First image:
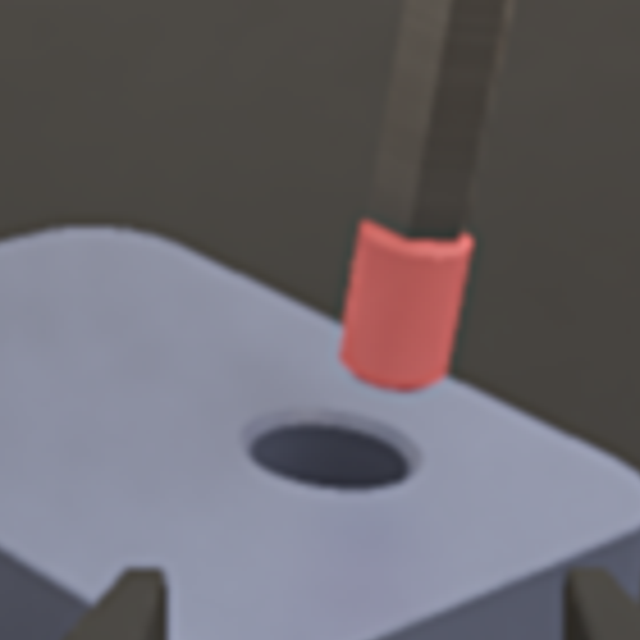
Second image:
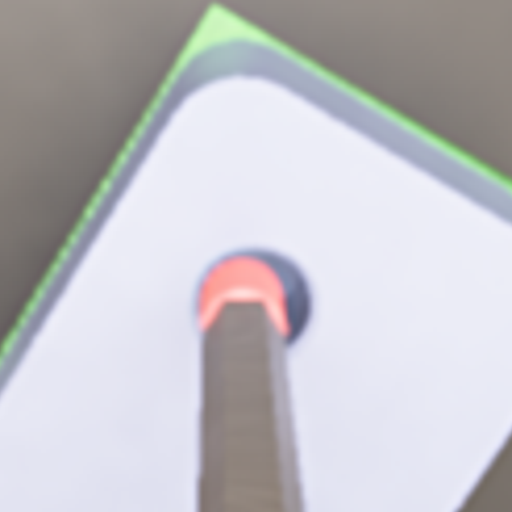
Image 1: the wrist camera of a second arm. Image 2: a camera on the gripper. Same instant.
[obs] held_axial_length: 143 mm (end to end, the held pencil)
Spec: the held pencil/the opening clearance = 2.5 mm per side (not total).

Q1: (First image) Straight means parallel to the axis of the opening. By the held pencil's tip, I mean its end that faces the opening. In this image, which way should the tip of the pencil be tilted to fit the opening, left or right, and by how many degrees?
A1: Right, 2 degrees
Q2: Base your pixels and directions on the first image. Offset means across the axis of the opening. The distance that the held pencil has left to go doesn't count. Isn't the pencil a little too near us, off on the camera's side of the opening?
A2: No
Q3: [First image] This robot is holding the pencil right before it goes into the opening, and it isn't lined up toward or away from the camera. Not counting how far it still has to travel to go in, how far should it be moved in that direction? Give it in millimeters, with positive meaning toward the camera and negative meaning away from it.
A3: +1.3 mm
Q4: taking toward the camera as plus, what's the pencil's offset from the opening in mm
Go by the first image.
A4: -1.3 mm
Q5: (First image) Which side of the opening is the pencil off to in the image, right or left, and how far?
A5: Right, 4.3 mm
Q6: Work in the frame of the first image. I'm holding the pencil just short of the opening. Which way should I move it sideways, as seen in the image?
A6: Left.
